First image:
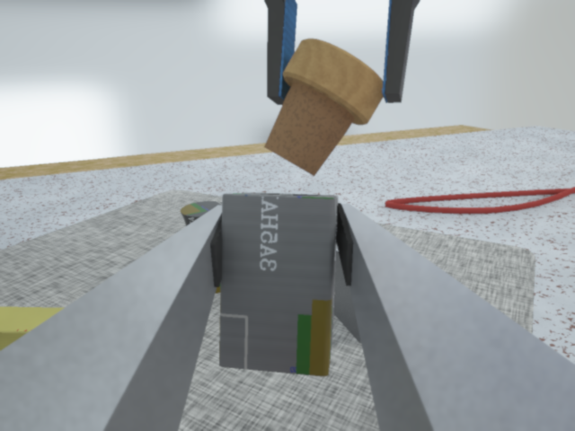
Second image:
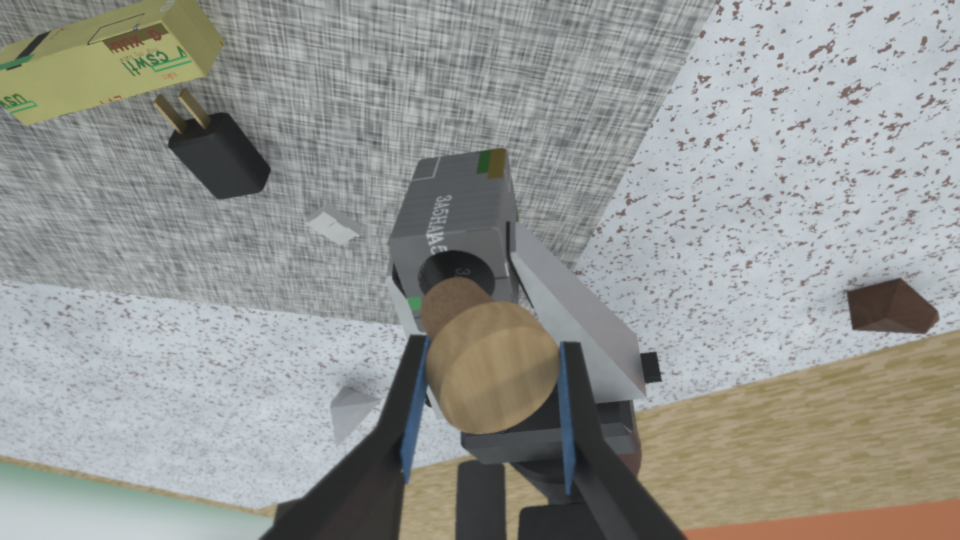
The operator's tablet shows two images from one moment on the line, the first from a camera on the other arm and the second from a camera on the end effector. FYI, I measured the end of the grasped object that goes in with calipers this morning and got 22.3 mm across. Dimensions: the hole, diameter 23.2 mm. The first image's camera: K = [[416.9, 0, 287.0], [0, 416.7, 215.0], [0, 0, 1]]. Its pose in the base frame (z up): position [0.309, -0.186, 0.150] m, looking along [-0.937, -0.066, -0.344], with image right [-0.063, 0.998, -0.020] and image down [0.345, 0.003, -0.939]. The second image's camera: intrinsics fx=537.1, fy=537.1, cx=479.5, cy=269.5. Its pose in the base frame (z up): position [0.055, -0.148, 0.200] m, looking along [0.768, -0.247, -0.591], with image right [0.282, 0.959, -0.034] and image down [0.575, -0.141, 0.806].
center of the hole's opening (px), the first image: [288, 194]
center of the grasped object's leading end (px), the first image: [289, 161]
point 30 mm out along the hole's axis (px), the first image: [291, 101]
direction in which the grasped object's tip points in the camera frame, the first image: [-0.50, 0.86, 0.11]
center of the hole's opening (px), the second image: [456, 281]
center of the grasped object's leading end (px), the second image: [452, 306]
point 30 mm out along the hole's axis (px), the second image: [442, 355]
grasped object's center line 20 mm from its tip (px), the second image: [479, 348]
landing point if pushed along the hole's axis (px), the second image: [456, 282]
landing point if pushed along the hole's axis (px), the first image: [288, 194]
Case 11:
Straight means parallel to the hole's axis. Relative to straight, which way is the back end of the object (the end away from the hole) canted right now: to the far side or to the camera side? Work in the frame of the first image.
Camera side
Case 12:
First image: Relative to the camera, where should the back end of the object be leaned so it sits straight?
Away from the camera
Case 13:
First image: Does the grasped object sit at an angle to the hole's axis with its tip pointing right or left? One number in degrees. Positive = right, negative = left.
-28
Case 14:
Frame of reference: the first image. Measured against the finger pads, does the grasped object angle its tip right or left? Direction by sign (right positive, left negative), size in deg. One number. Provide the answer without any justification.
-27
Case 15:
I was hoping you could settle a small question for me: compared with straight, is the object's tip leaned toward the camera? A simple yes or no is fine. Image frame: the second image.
No
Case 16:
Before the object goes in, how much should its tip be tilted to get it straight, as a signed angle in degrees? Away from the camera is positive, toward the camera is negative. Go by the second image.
-12°
